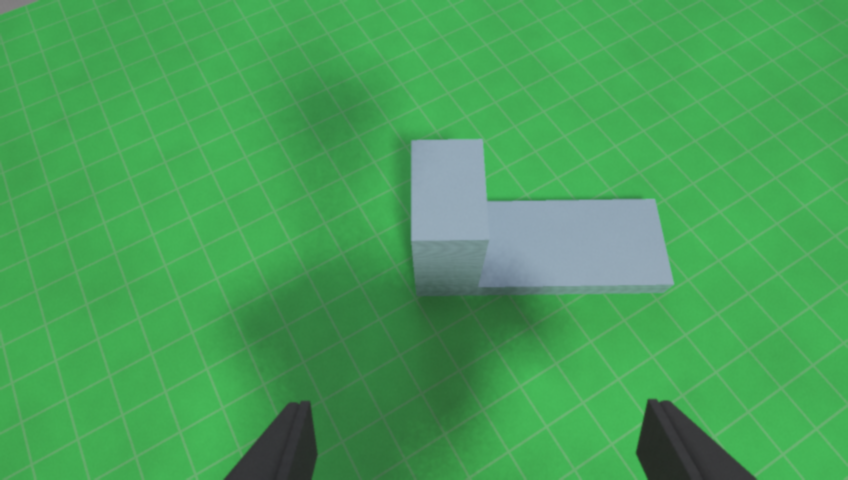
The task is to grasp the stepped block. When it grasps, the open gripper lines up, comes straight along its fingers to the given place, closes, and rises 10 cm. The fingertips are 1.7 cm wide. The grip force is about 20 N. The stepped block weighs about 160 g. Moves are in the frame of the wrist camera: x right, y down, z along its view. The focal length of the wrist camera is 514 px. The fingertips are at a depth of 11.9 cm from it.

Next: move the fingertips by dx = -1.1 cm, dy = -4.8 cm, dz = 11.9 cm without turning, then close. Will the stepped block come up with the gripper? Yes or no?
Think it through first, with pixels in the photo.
Open fingertips: [345, 230] and [507, 229]
Their height above the table: 4.6 cm
Way in: clear.
The fingers overlap it by 2.8 cm from their tips.
Width at the pads: 3.1 cm
Once gripped, the pads press on it head-on.
Weight: about 160 g
Center of mass: [493, 233]
The pads can hold that.
Answer: Yes
